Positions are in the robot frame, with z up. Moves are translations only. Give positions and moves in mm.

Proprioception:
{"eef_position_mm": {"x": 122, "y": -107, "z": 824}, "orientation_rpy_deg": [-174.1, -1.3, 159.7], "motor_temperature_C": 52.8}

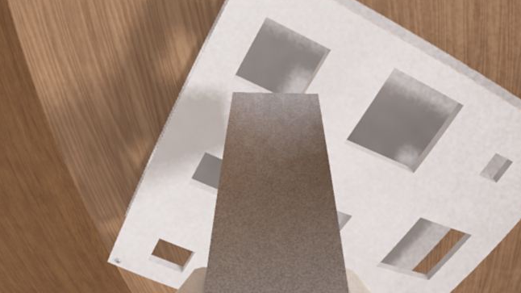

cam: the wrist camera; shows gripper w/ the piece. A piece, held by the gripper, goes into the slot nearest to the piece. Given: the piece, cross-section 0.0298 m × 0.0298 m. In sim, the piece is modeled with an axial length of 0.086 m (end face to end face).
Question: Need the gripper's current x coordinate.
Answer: 122
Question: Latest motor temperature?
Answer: 52.8 C
